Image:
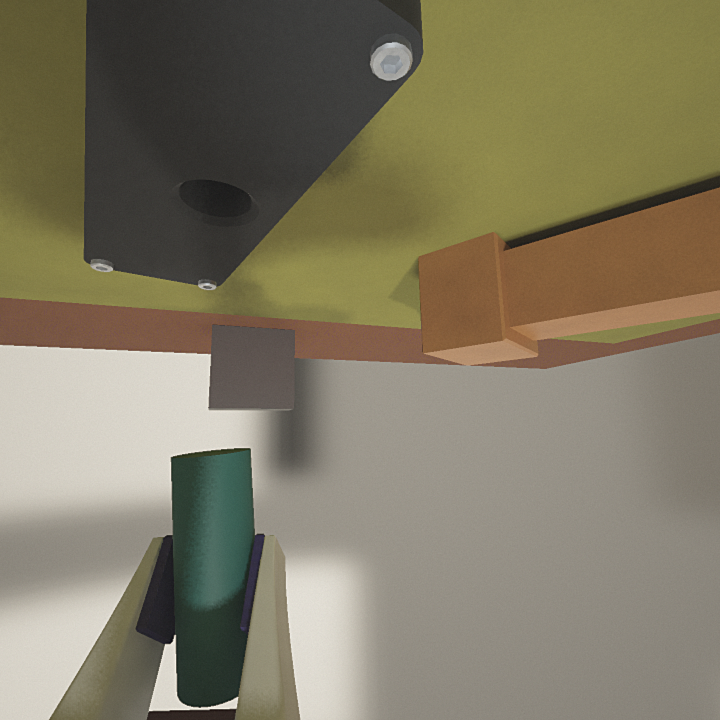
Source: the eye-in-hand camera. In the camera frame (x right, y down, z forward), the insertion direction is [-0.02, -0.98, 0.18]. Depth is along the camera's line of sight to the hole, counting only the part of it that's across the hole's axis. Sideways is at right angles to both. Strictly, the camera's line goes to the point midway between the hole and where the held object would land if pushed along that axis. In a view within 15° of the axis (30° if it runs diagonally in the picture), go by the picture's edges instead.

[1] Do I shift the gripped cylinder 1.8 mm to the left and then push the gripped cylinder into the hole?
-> No. Swing the gripped cylinder's tail end 5° to the left and 2° nearer to the camera, pivoting on its tip. Then make that move, and guide it straight in.
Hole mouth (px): (216, 205)
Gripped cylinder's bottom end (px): (212, 452)
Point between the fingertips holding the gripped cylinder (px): (223, 545)
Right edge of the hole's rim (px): (251, 211)
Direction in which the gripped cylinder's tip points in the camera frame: [-0.08, -0.99, 0.12]
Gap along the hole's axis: 65.1 mm
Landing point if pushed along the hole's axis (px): (223, 205)
